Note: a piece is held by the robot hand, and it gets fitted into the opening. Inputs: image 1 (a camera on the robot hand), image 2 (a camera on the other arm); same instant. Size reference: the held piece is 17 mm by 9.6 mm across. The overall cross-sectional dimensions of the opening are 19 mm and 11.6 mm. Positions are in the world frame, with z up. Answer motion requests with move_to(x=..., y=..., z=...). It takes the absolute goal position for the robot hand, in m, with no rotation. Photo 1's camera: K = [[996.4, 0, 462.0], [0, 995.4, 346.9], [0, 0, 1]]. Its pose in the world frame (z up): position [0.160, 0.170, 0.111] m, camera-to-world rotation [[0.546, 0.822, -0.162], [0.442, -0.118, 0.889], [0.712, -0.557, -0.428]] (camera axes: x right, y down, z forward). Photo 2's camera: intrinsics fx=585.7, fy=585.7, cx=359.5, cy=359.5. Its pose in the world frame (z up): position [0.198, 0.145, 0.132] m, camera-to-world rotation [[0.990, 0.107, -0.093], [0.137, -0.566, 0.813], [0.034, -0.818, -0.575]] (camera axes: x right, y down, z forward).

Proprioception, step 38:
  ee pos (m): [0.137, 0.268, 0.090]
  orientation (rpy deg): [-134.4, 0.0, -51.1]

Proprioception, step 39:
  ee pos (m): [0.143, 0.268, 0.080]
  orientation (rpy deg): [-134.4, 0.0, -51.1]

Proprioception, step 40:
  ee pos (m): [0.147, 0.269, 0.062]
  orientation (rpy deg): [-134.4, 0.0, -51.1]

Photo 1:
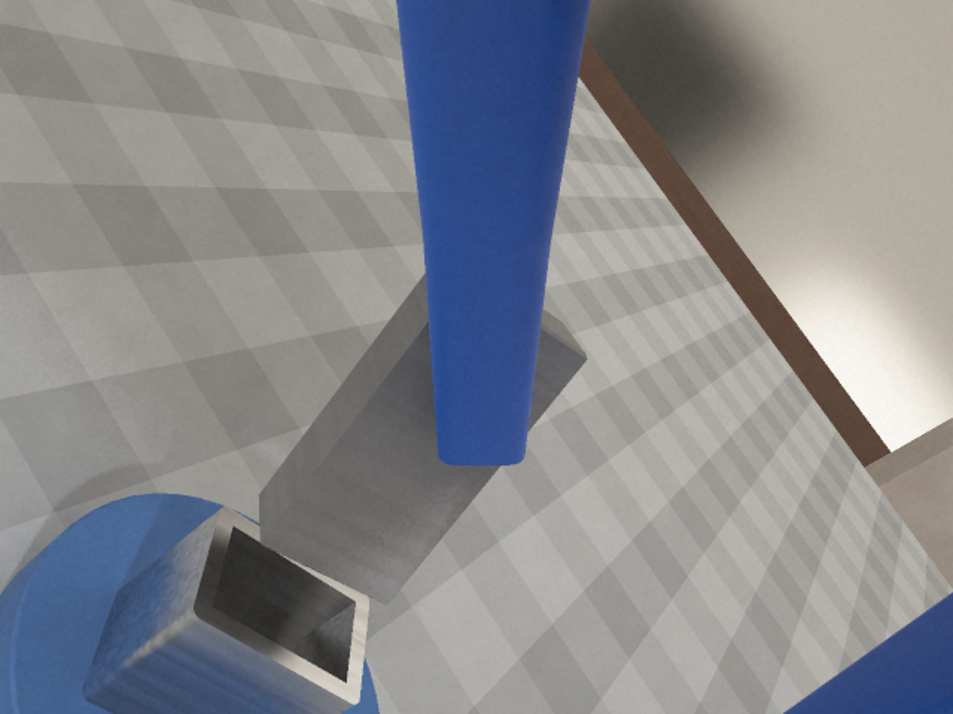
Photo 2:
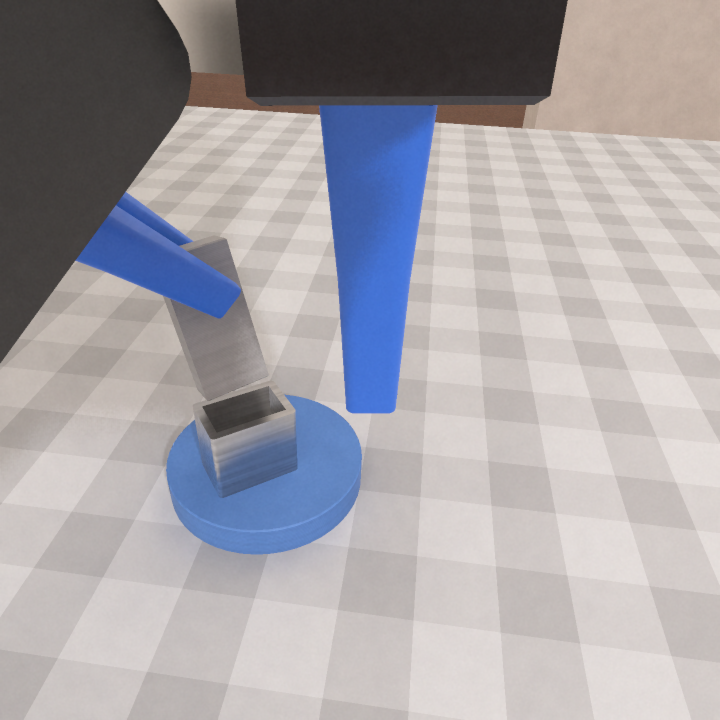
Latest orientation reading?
[-134.4, 0.0, -51.1]

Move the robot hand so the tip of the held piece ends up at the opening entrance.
move_to(x=0.150, y=0.267, z=0.056)
